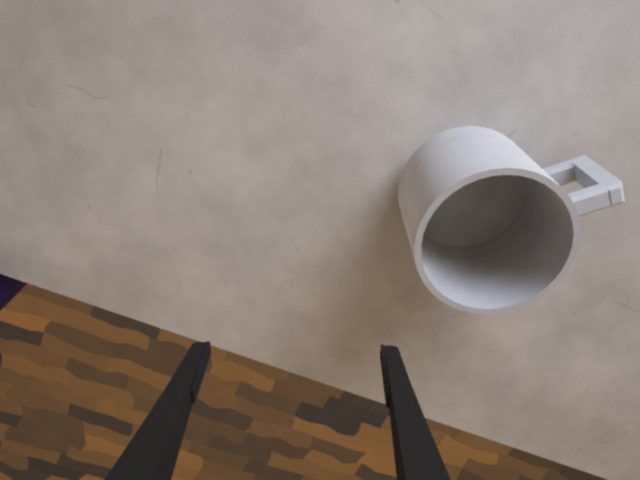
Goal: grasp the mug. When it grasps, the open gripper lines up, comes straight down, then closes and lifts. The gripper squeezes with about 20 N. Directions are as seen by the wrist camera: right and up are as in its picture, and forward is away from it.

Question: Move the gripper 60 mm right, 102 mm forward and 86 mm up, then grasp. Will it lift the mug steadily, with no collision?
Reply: No

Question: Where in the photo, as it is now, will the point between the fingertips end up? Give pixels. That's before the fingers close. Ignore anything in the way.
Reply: (423, 136)

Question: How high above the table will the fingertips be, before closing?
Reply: 59 mm
